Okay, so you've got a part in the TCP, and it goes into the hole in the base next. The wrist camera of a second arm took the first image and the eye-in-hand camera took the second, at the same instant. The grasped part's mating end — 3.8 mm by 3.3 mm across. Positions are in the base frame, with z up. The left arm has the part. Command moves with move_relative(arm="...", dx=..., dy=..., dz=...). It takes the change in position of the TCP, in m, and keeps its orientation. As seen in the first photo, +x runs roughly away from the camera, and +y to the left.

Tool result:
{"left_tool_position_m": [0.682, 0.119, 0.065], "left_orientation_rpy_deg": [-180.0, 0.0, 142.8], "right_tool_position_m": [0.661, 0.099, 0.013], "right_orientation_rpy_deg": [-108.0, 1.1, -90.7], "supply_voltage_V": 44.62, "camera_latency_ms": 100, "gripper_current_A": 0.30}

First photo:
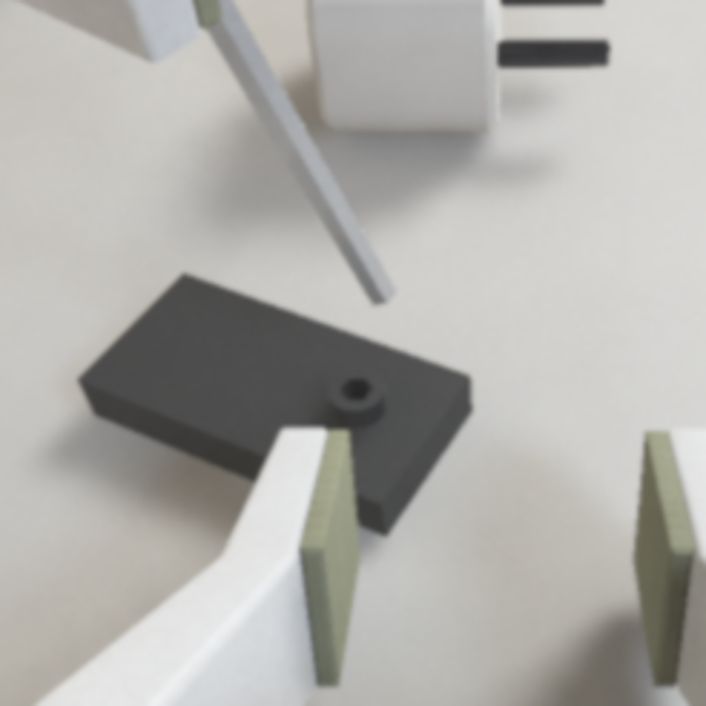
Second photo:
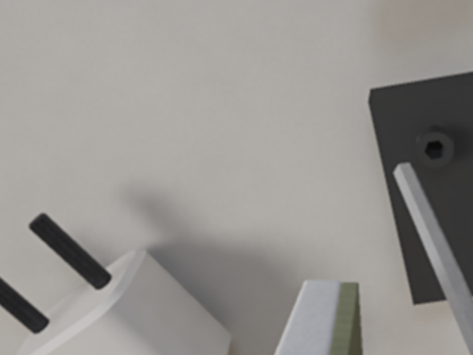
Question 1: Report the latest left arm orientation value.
[-180.0, 0.0, 142.8]
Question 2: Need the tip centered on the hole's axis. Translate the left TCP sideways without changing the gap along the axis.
move_relative(arm="left", dx=-0.004, dy=0.004, dz=0.000)
